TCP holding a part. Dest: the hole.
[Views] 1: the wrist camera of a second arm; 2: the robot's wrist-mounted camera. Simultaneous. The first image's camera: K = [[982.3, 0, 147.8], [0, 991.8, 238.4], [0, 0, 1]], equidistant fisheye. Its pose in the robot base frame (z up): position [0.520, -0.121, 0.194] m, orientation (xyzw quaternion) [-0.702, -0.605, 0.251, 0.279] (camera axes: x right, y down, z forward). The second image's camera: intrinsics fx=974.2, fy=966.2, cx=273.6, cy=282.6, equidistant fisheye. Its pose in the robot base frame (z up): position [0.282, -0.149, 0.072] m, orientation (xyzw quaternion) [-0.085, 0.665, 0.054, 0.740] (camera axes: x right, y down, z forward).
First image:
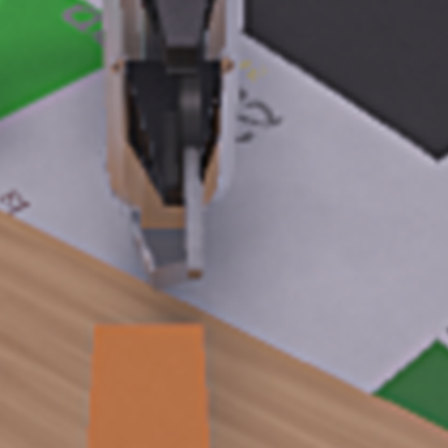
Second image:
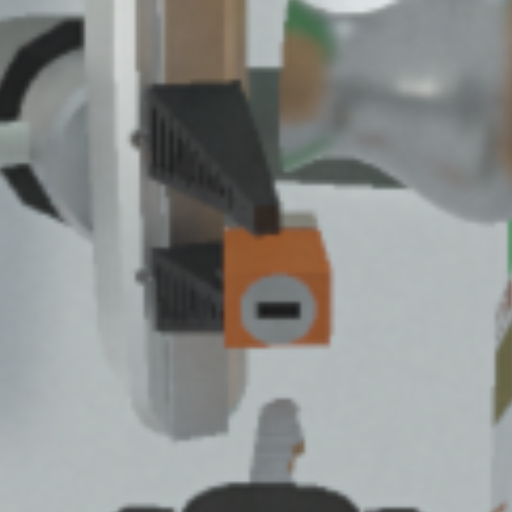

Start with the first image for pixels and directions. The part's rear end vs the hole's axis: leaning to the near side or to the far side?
Near side
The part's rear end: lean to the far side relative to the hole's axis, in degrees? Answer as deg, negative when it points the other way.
-6
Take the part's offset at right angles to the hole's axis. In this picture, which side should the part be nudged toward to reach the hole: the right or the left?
It should be nudged toward the left.
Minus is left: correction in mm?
-7.2 mm
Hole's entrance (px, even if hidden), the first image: (148, 376)
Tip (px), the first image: (195, 273)
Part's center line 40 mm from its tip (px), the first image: (188, 116)
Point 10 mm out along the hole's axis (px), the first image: (148, 326)
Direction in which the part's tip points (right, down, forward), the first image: [0.00, 0.68, -0.73]
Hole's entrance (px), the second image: (277, 310)
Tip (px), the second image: (284, 405)
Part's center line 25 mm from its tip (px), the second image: (275, 490)
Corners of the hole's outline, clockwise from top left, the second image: (255, 302), (300, 302), (300, 317), (255, 318)
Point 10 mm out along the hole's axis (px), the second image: (280, 332)
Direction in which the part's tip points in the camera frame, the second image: [0.06, -0.33, 0.94]
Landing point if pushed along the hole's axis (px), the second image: (278, 348)
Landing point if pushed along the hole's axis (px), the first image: (201, 377)
